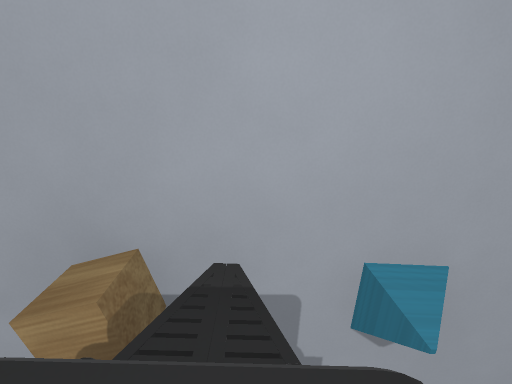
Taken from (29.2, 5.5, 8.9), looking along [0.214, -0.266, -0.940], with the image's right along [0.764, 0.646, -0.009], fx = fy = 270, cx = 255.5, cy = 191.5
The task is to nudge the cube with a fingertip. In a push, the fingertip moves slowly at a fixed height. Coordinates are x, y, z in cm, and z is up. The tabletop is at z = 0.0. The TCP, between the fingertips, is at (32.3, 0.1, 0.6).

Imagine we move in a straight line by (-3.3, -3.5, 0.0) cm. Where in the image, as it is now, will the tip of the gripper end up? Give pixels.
(99, 281)

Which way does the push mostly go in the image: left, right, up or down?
left

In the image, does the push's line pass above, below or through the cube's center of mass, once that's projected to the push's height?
Above it

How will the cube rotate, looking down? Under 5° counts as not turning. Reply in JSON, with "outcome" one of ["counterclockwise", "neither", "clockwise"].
{"outcome": "counterclockwise"}

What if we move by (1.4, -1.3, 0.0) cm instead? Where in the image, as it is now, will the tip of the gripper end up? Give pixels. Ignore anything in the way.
(235, 312)
